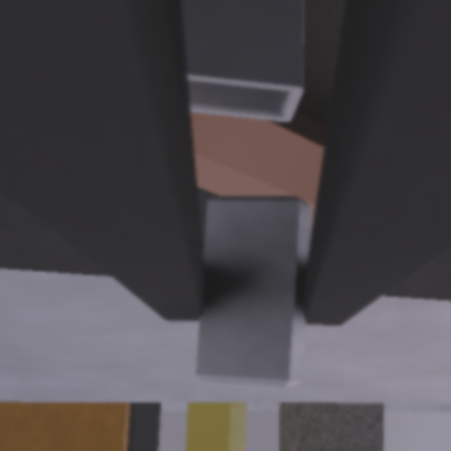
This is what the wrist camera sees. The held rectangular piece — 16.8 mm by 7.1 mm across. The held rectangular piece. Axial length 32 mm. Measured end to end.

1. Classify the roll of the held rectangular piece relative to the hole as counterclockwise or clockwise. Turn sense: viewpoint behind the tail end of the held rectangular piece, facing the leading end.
Counterclockwise
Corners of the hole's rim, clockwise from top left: [186, 81], [290, 92], [280, 115], [181, 105]

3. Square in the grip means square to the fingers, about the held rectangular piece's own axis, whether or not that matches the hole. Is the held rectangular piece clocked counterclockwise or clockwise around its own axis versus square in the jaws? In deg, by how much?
Counterclockwise, 20°
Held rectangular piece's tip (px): [260, 198]
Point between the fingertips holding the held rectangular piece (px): [254, 302]

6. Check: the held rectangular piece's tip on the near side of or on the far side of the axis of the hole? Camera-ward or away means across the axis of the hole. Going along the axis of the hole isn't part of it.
Near side

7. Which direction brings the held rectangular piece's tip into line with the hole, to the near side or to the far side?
Far side

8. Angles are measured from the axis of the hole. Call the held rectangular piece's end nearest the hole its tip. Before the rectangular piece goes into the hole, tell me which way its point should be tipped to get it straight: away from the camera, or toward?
Away

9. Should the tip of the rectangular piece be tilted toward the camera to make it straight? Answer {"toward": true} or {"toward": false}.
{"toward": false}
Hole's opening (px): [235, 99]
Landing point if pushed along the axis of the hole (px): [263, 81]
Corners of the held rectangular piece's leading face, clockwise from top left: [216, 195], [296, 195], [304, 200], [226, 200]
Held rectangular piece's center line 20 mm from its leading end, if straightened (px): [257, 308]

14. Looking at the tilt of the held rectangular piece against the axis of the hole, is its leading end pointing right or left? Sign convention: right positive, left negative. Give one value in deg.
2

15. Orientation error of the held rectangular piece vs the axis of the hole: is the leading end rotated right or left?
Right
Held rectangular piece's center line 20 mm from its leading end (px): [253, 312]
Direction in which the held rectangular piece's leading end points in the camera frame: [0.06, -0.99, 0.08]
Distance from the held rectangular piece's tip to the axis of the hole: 8.6 mm
